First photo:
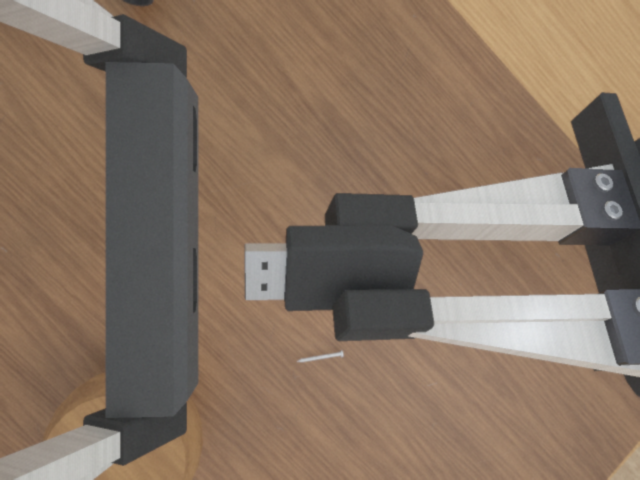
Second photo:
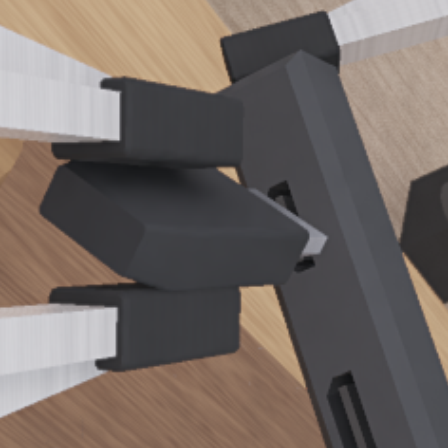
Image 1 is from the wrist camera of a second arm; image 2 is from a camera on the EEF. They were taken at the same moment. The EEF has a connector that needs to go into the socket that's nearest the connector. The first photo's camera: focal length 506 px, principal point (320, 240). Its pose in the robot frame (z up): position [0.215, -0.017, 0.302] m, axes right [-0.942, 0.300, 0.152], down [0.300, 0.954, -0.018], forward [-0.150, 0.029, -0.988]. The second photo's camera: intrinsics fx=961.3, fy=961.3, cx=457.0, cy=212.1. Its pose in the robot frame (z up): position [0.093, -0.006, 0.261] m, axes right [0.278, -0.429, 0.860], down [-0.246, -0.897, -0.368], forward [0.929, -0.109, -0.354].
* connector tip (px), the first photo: (244, 270)
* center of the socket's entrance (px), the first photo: (195, 280)
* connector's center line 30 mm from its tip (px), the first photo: (377, 268)
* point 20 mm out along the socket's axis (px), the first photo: (282, 279)
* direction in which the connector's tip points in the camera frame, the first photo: [-0.99, 0.01, -0.15]
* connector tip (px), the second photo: (285, 226)
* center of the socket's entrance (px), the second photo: (287, 228)
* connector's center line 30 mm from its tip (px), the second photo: (144, 221)
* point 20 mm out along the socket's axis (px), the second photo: (217, 221)
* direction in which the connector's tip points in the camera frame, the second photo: [0.39, 0.03, 0.92]
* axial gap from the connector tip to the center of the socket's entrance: 11.7 mm
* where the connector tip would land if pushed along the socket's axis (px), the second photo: (321, 230)
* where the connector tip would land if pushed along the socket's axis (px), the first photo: (190, 270)

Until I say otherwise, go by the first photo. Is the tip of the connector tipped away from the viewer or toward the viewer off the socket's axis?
toward

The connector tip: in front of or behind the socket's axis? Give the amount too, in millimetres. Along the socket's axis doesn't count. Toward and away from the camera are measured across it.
in front, 5.8 mm

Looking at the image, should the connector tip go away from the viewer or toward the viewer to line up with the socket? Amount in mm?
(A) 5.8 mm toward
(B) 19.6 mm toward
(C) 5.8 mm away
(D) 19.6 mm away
C

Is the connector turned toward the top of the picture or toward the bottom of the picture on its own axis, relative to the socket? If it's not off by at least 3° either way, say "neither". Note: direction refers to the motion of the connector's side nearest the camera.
down

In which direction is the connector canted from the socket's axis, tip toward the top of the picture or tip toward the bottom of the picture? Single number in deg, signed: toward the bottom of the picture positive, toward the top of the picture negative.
1

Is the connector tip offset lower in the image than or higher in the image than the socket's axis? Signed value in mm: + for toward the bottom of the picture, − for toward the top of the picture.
-2.2
